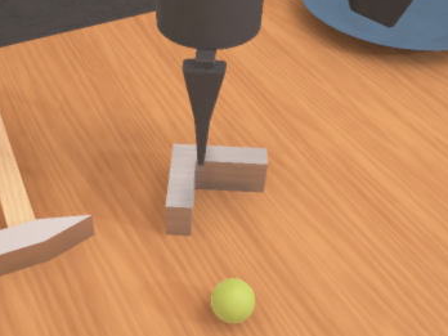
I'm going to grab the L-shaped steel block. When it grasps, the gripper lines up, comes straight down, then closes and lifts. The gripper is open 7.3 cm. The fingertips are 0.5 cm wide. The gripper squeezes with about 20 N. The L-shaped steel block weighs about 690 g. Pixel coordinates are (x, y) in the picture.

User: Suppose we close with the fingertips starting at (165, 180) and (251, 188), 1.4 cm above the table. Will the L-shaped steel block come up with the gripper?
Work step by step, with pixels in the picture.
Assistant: Way in: clear.
The fingers overlap it by 1.9 cm from their tips.
Width at the pads: 2.0 cm
Once gripped, the pads press on it head-on.
Weight: about 690 g
Center of mass: (204, 179), 1.8 cm horizontally from the middle of where it's gripped
The pads can hold that.
Answer: Yes.
